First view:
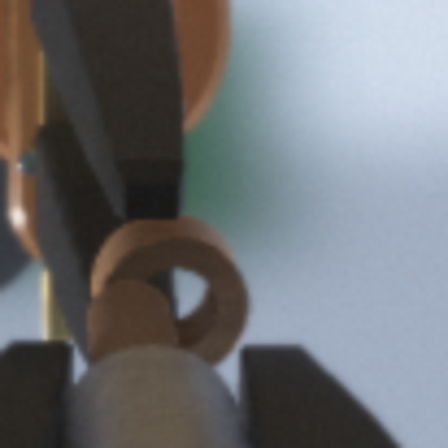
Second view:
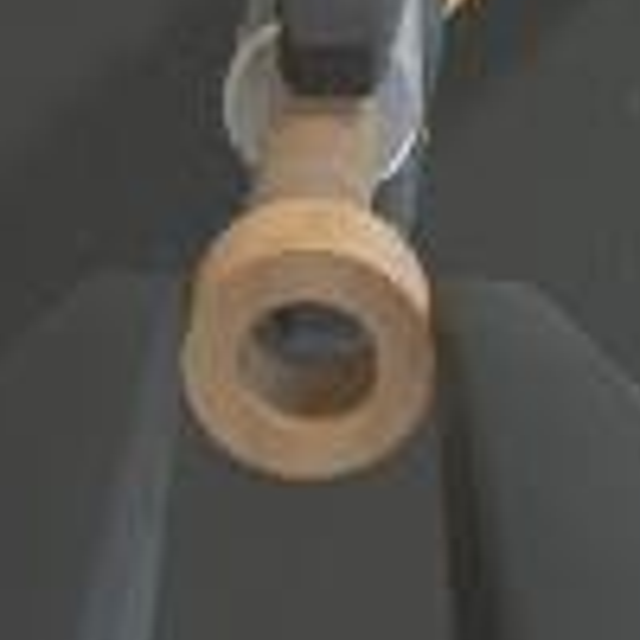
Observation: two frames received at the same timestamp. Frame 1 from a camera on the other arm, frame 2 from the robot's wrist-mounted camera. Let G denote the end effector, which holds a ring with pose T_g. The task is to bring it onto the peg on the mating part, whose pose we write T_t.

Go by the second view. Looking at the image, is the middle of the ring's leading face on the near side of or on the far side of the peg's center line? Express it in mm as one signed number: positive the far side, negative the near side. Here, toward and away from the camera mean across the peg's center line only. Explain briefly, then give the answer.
The second view: leading end at [309, 307], peg at [306, 234]
The first view: leading end at [173, 310], peg at [128, 313]
Let g be the gap along the axis, d the offset away from the second view's camera, and s the offset to the right in the second view
s ≈ 0.8 mm
In the second view it looks 5.0 mm out along the axis: 0.37 g + 0.93 d - 0.01 s = 5.0
In the first view it looks -0.6 mm out along the axis: 0.37 g - 0.09 d - 0.92 s = -0.6
Solving: g = 1.5 mm, d = 4.8 mm
Answer: 4.8
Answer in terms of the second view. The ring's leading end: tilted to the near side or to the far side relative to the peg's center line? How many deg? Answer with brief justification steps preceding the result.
If it were straight, the ring would be seen about 24° from end-on
It's seen about 24° from end-on
Its tail end leans 24 - 24 = 0°
Answer: 0°
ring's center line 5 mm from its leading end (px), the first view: [168, 295]
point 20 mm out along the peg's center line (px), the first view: [116, 250]
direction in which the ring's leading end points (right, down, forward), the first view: [0.10, 0.38, -0.92]
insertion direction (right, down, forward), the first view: [0.09, 0.41, -0.91]
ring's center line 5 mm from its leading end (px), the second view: [308, 337]
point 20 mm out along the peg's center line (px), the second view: [291, 357]
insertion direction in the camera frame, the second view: [0.06, -0.43, 0.90]
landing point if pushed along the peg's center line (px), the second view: [310, 300]
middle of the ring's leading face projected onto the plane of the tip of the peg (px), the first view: [174, 315]
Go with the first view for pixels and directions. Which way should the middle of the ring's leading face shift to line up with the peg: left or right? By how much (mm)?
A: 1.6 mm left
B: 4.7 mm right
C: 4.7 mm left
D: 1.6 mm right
C
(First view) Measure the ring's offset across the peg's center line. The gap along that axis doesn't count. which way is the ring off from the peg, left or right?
right
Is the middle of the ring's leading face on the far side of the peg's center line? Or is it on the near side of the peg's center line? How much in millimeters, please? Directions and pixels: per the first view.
far side, 1.4 mm
